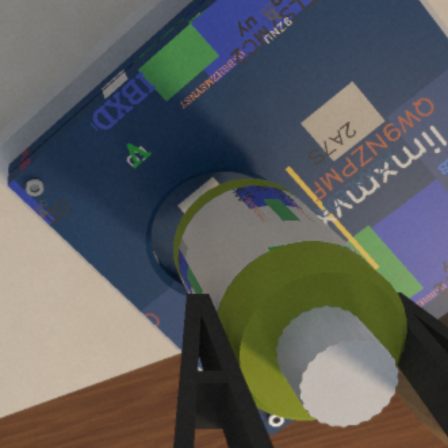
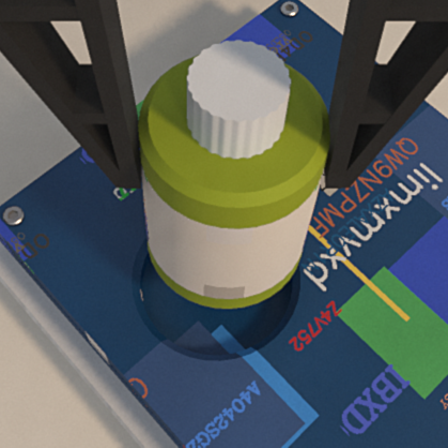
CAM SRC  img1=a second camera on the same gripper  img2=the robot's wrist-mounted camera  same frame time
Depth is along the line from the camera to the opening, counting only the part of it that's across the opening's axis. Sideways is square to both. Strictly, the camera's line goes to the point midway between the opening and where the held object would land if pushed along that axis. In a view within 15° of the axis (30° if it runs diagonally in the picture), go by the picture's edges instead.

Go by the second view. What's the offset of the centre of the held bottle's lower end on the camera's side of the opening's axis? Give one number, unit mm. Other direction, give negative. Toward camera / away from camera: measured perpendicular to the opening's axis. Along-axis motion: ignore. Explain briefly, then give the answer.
The second view: leading end at (225, 239), opening at (216, 277)
The first view: leading end at (240, 241), opening at (219, 236)
Let g be the gap along the axis, d the offset away from the second view's camera, and s the offset to the right in the second view
s ≈ 2.3 mm
In the second view it looks 9.1 mm out along the axis: 0.37 g + 0.93 d - 0.01 s = 9.1
In the first view it looks 3.5 mm out along the axis: 0.53 g - 0.75 d + 0.4 s = 3.5
Solving: g = 12.0 mm, d = 5.0 mm
Answer: -5.0
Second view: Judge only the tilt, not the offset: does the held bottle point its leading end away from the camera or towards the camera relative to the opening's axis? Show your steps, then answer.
If it were straight, the held bottle would be seen about 24° from end-on
It's seen about 28° from end-on
Its back end leans 28 - 24 = 4° away from the camera, so its leading end points towards the camera
Answer: Towards
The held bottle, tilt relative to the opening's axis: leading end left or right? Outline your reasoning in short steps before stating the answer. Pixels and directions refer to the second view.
Leading end at (225, 239)
50 mm back along its center line: (235, 120)
If it were straight, that would be at (225, 133)
The difference has a component of 10.6 px right
At about 5.1 px/mm, that's 10.6 / 5.1 = 2.1 mm
Its back end leans asin(2.1 / 50) = 2° that way, so its leading end points left
Answer: Left
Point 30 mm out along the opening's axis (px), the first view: (249, 293)
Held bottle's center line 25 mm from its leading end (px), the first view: (274, 285)
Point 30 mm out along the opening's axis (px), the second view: (215, 227)
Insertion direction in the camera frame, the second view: [-0.01, 0.50, 0.87]
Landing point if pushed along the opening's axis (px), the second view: (225, 258)
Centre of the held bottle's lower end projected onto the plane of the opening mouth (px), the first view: (228, 220)
